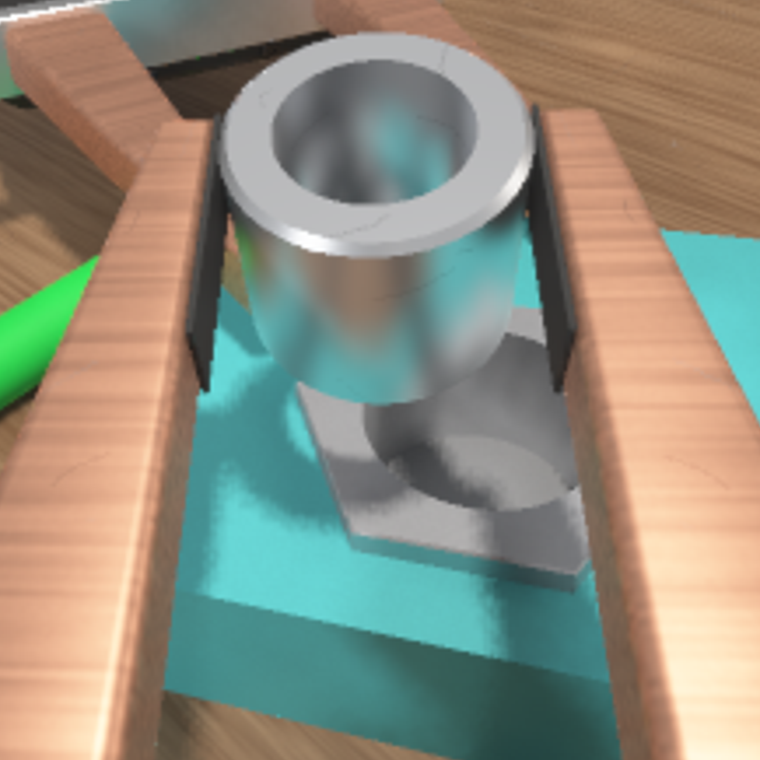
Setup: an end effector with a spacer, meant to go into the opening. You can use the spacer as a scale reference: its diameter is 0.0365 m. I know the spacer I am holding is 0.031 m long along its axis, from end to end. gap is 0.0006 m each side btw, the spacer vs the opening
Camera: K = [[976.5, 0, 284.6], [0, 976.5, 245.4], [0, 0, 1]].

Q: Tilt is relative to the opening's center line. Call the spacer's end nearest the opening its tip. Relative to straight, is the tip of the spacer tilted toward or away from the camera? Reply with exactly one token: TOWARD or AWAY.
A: AWAY
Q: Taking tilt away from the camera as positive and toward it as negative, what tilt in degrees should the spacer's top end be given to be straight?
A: +13°
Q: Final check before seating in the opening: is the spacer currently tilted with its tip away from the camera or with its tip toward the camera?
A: It is tilted with its tip 13° away from the camera.
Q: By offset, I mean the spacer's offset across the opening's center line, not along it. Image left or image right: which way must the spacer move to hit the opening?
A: Image right
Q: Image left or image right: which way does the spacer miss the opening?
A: Image left
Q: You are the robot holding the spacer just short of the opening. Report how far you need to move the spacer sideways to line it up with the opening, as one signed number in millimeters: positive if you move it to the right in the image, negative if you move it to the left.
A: +16 mm
